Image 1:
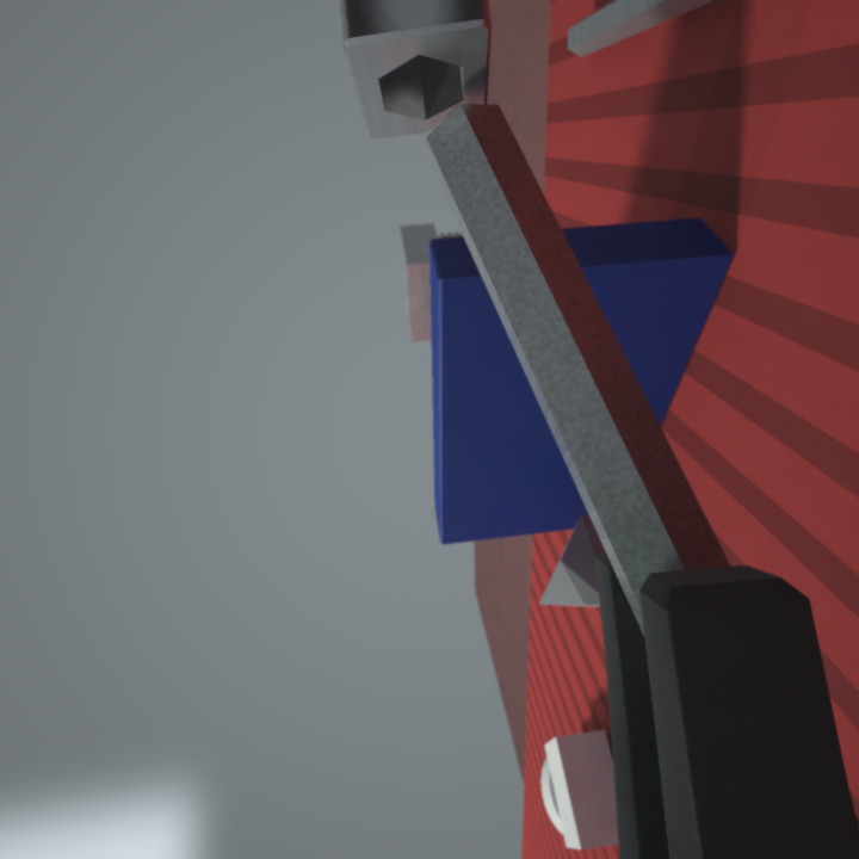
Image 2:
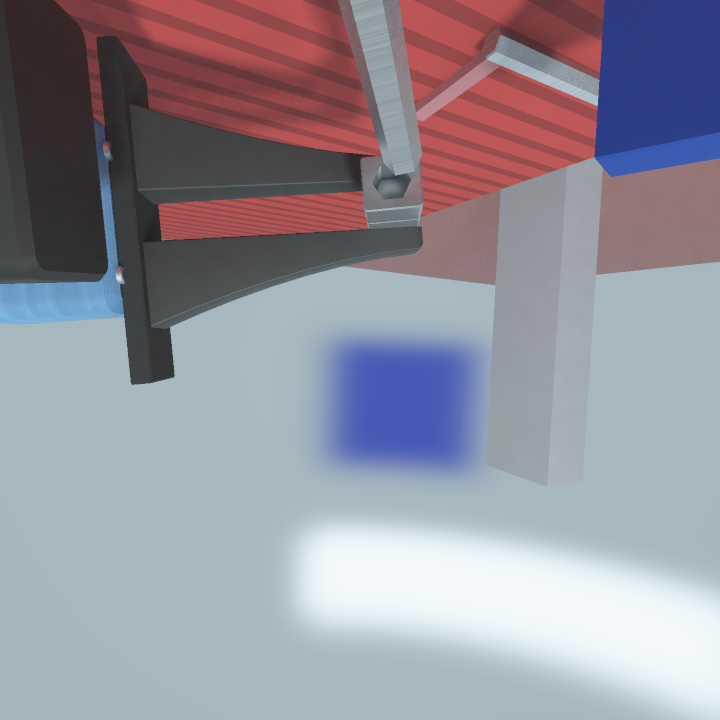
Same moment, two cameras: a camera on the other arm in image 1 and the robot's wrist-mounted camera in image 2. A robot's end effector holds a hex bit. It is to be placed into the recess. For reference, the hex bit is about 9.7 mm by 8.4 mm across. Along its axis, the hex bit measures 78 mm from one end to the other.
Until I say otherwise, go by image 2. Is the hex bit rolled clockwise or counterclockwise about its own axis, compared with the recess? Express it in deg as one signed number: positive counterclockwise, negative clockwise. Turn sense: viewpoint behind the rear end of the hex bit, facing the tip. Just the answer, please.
3
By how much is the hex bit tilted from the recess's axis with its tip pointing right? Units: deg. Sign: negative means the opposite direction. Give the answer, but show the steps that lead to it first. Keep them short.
Tip at [403, 160]
30 mm back along its center line: [382, 62]
If it were straight, that would be at [407, 100]
The difference has a component of 26.2 px left
At about 5.32 px/mm, that's 26.2 / 5.32 = 4.9 mm
Its rear end leans asin(4.9 / 30) = 9° that way, so its tip points right
So: 9
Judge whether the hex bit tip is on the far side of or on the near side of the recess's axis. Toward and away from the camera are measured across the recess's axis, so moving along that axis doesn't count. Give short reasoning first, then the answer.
Image 2: tip at [403, 160], recess at [391, 181]
Image 1: tip at [461, 132], recess at [422, 90]
Let g be the gap along the axis, d the offset away from image 2's camera, and s the offset to the right in image 2
s ≈ 2.8 mm
In image 2 it looks 4.9 mm out along the axis: 0.31 g + 0.95 d - 0.03 s = 4.9
In image 1 it looks 4.5 mm out along the axis: 0.81 g + 0.06 d + 0.59 s = 4.5
Solving: g = 3.2 mm, d = 4.2 mm
So: far side
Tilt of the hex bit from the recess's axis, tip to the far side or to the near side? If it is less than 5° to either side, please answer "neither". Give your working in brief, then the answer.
If it were straight, the hex bit would be seen about 20° from end-on
It's seen about 36° from end-on
Its rear end leans 36 - 20 = 16° to the far side, so its tip points to the near side
So: near side
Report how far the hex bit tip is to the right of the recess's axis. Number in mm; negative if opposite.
2.8
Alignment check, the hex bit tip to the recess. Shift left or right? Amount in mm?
left, 2.8 mm
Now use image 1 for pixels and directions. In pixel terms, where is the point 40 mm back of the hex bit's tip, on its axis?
[619, 463]
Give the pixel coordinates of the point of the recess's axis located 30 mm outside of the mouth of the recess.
[451, 366]
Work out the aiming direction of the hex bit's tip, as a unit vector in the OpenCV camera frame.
[-0.36, -0.90, 0.23]
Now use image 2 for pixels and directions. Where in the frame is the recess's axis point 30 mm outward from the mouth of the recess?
[391, 131]
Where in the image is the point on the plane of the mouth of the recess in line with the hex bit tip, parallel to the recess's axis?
[403, 165]
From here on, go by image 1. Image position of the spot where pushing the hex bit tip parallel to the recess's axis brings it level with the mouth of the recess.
[458, 104]
